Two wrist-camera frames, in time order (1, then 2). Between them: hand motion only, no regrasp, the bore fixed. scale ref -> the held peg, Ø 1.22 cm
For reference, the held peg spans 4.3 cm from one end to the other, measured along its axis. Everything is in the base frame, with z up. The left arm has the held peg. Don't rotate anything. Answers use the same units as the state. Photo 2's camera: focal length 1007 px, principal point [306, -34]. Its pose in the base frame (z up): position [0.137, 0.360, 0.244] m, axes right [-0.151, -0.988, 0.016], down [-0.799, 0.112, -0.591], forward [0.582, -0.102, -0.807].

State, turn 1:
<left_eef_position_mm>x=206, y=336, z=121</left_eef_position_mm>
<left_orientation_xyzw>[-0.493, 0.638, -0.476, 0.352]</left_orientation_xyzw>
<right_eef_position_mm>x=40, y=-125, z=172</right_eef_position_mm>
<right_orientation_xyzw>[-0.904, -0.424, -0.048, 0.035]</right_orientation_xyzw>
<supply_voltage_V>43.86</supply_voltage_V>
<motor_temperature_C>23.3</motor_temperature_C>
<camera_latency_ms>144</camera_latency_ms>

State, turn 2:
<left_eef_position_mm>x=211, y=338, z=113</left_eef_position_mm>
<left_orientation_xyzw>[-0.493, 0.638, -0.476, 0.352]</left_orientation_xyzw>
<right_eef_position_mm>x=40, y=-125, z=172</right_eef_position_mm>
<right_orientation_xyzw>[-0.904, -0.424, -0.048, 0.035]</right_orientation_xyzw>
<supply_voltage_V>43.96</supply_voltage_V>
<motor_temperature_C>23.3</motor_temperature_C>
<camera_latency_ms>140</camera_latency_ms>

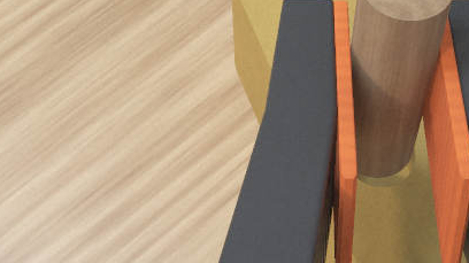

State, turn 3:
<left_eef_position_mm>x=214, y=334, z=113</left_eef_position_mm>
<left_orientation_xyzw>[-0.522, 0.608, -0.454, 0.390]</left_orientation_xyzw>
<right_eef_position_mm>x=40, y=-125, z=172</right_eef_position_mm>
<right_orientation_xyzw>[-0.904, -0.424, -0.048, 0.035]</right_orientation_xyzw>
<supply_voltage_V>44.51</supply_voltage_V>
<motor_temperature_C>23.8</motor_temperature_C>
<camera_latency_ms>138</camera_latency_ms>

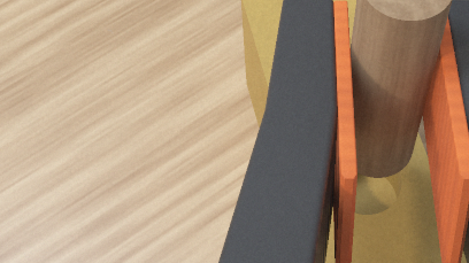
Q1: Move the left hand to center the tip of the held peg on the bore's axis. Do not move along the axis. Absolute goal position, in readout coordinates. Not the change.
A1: x=214, y=335, z=113
